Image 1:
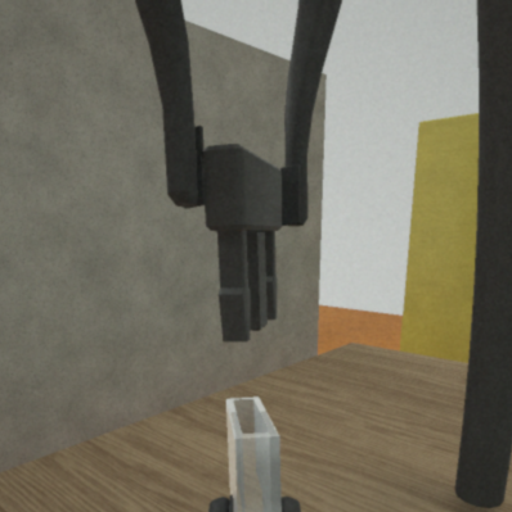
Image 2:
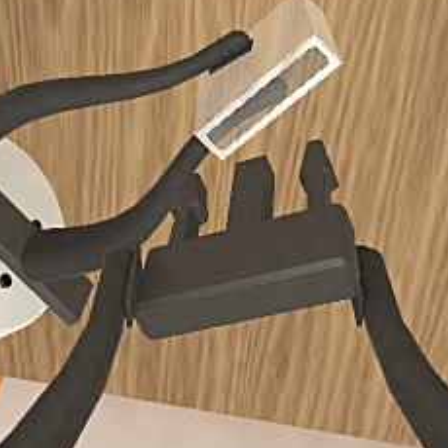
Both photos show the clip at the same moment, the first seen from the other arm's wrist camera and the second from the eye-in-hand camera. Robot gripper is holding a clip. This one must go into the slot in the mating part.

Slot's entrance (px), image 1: [248, 413]
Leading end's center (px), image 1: [253, 328]
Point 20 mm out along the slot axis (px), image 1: [246, 341]
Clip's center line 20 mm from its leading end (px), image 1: [250, 247]
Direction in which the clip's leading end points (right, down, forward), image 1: [0.04, 0.97, 0.25]
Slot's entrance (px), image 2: [266, 99]
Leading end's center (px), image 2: [255, 168]
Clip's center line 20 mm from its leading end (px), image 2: [249, 227]
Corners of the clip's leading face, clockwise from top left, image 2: [183, 175], [321, 138], [329, 160], [193, 196]
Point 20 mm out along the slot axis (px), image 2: [271, 138]
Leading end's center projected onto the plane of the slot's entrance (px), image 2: [252, 118]
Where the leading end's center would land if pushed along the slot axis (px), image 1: [256, 419]
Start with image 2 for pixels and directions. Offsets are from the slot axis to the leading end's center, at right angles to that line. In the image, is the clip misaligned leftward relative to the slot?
Yes
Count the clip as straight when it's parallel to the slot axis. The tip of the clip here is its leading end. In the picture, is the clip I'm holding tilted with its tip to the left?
No
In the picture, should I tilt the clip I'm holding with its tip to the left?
Yes
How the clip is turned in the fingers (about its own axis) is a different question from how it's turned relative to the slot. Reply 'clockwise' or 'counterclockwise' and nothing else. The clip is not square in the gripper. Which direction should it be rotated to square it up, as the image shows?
clockwise
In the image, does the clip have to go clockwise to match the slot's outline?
No.
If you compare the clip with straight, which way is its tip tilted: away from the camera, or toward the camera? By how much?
Toward the camera, 3 degrees
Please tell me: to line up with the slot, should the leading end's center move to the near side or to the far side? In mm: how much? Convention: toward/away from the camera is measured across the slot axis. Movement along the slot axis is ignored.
Near side, 4.8 mm
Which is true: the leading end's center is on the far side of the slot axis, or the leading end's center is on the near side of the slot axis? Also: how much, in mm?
Far side, 4.8 mm
